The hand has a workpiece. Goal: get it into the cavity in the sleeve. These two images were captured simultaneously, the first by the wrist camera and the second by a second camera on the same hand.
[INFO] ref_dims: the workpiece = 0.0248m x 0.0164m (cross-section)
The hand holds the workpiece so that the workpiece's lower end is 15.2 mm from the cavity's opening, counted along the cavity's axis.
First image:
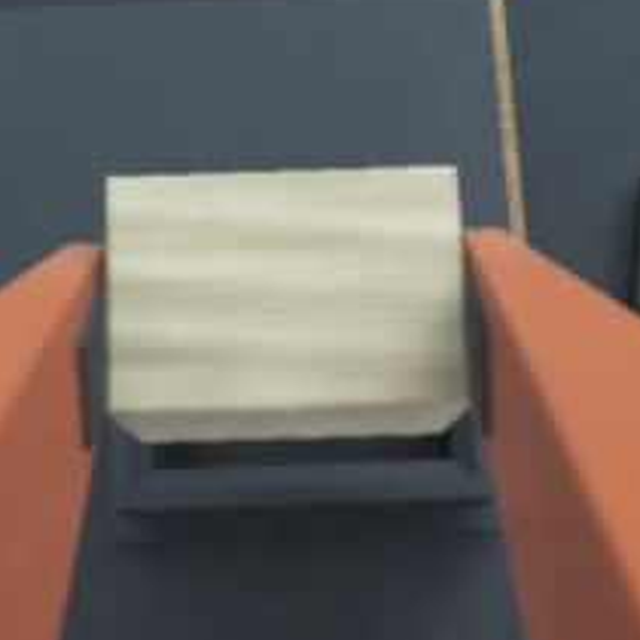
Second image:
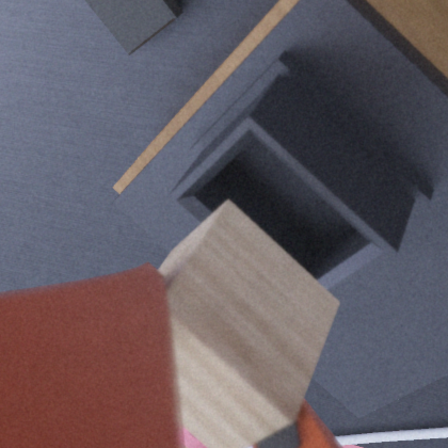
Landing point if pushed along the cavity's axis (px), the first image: (292, 366)
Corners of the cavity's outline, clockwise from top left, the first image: (148, 259), (438, 246), (453, 457), (150, 468)
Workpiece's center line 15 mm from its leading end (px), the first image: (286, 313)
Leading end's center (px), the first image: (288, 338)
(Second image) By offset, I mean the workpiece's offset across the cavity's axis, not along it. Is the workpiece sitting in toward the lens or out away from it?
in
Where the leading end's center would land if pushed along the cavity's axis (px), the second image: (281, 223)
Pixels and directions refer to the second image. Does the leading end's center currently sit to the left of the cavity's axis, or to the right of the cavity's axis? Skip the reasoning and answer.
Right
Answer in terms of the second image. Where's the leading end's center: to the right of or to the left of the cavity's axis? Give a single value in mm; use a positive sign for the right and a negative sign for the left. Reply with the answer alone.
0.7
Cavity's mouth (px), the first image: (296, 355)
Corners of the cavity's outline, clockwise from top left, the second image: (189, 201), (251, 142), (368, 249), (297, 298)
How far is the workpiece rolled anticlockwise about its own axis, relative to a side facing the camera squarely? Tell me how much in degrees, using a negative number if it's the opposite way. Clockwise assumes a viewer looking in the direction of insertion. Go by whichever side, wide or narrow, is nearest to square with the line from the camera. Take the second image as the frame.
-18
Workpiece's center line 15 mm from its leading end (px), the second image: (223, 331)
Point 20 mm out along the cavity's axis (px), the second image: (238, 293)
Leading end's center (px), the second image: (253, 274)
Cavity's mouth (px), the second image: (275, 224)
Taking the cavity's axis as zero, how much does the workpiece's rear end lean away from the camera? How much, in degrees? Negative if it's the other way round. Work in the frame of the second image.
-3
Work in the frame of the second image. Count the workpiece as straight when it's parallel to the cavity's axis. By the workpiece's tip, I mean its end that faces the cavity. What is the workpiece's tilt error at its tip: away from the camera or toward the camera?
The tip is off by 3° away from the camera.
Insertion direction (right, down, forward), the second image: [0.39, -0.56, 0.73]
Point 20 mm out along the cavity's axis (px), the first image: (291, 316)
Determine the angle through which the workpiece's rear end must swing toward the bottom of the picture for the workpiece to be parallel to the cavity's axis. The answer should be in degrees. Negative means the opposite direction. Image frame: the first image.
-2
